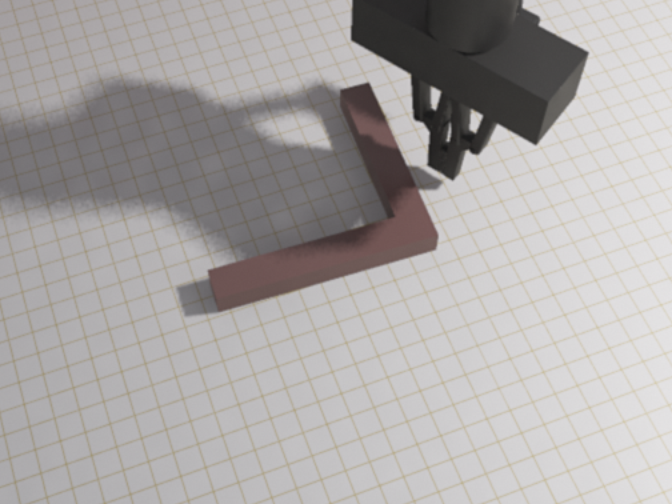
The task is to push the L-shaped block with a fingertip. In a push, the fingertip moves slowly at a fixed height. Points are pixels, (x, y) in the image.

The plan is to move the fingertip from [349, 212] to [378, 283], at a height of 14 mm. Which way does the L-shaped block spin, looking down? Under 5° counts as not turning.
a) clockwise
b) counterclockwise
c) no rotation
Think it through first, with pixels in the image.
In the image, it goes mostly down.
The center of mass is at [349, 213].
The push's line passes through the center of mass.
Pushing down, through the center of mass, slides it with almost no turn.
Answer: c
